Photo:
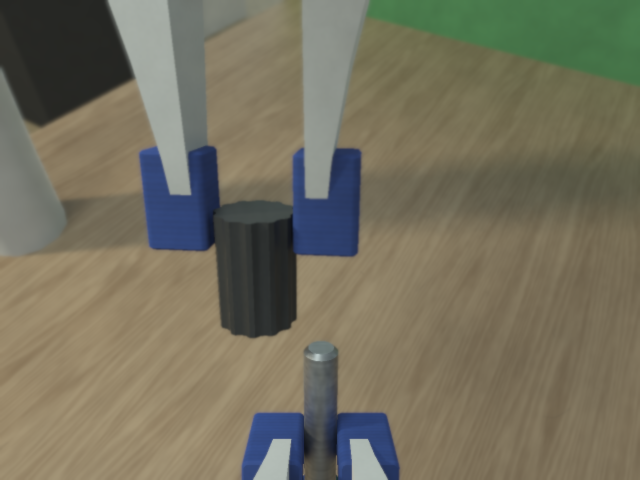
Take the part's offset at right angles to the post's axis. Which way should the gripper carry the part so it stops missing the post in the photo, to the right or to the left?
It should carry it to the right.
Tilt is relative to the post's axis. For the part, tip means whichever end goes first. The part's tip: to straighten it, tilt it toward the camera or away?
Toward, by 2°.
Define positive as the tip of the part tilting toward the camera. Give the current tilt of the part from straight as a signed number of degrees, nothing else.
-2
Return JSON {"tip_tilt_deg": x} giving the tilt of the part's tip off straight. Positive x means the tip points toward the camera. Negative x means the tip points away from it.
{"tip_tilt_deg": -2}
